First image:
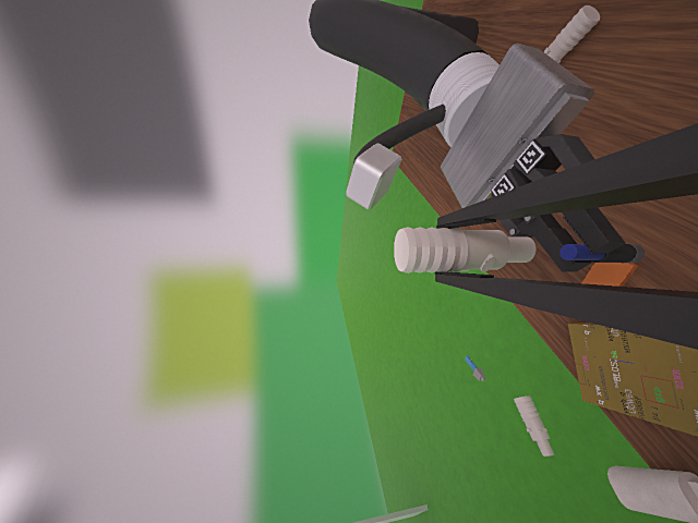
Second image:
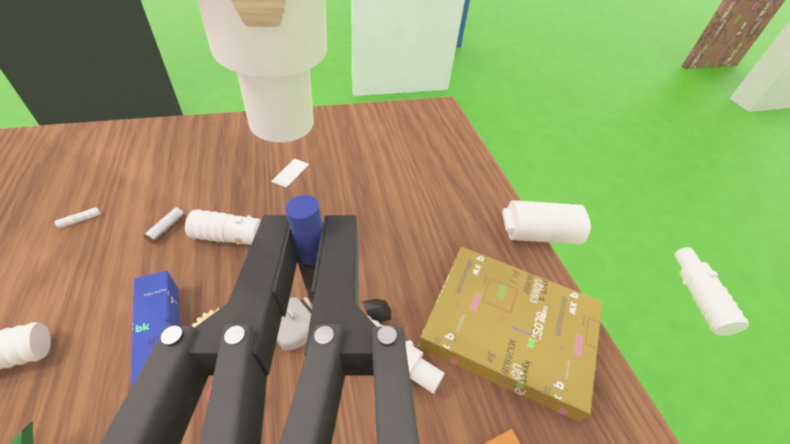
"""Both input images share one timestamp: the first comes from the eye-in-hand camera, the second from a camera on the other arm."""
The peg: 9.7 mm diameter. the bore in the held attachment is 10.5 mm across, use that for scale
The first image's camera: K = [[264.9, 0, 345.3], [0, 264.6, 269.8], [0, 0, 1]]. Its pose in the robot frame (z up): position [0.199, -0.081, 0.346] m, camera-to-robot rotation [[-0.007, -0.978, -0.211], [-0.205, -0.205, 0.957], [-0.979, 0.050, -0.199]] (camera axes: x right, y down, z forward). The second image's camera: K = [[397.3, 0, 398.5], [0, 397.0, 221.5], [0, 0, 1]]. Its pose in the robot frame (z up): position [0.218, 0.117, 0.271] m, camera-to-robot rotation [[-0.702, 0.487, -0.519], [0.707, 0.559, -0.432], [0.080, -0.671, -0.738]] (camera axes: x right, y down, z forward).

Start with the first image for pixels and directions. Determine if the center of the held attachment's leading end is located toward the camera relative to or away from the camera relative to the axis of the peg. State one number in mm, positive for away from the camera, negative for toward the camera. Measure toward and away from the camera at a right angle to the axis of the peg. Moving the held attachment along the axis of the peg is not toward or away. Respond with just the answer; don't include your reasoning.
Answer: 1.8

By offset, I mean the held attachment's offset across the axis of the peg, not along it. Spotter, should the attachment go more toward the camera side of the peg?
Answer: Yes

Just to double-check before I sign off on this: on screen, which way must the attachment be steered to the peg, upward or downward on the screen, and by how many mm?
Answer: Downward, 0.8 mm

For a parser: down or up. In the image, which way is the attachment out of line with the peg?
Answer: up

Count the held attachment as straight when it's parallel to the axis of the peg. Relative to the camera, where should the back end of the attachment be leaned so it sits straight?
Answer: Toward the camera

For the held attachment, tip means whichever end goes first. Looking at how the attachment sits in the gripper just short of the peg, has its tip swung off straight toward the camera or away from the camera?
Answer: Its tip has swung 7° toward the camera.

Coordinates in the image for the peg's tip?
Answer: [568, 252]

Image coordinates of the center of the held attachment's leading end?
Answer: [525, 249]

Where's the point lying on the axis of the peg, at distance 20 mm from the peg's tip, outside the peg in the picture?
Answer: [542, 251]

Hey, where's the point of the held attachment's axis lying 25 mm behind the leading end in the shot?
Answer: [485, 249]

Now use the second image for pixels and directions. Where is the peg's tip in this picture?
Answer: [302, 206]

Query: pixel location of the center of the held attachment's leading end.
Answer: [281, 122]

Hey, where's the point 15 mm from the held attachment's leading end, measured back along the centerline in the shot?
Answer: [273, 63]

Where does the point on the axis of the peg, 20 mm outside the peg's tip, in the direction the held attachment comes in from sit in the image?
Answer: [288, 152]

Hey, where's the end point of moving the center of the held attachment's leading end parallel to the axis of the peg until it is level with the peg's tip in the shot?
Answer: [304, 210]

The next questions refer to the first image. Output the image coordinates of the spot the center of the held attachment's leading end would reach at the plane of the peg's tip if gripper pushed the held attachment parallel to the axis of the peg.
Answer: [565, 250]
